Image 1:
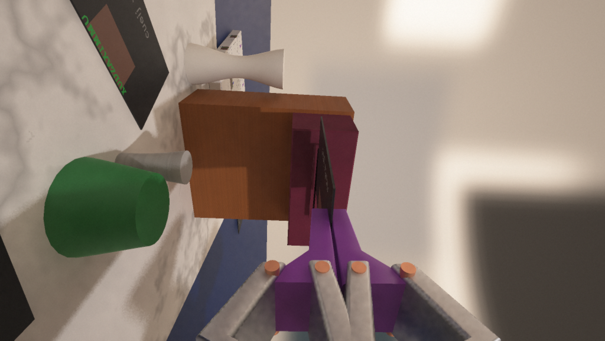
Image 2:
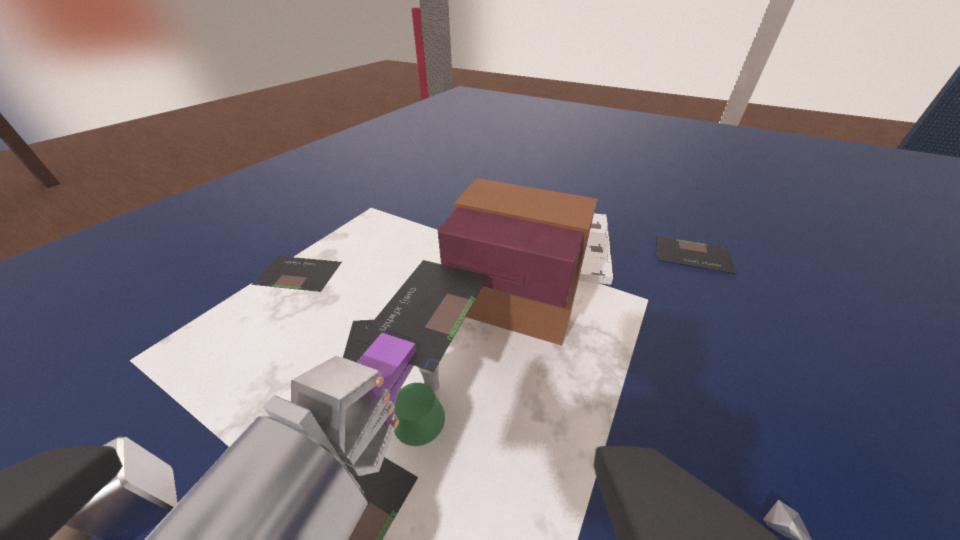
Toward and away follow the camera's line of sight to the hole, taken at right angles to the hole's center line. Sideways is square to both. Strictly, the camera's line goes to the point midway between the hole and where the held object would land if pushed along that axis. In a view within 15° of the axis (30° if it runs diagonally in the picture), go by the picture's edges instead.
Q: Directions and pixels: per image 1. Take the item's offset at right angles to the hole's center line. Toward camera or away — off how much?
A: 22 mm toward the camera.
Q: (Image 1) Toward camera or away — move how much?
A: 22 mm away from the camera.
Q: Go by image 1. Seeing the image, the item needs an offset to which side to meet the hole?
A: The left
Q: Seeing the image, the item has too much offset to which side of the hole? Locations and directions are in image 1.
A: The right
